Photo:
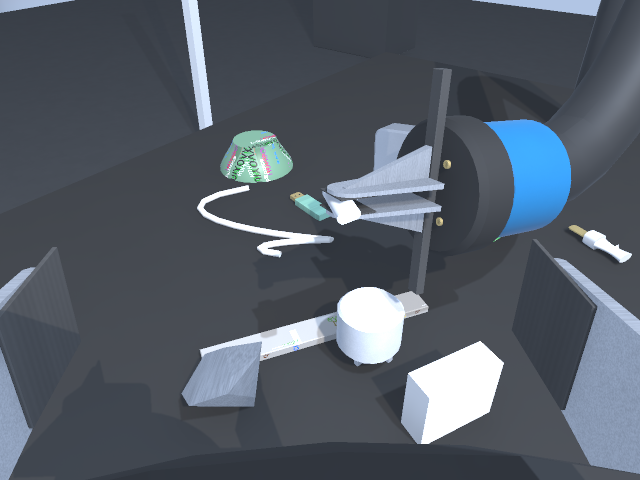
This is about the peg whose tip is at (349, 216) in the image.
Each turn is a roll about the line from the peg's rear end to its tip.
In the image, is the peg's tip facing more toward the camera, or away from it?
toward
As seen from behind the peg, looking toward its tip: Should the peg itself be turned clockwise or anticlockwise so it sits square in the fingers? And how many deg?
22° anticlockwise
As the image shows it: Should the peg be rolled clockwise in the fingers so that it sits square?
yes
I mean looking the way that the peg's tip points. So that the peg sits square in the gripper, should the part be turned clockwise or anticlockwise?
anticlockwise
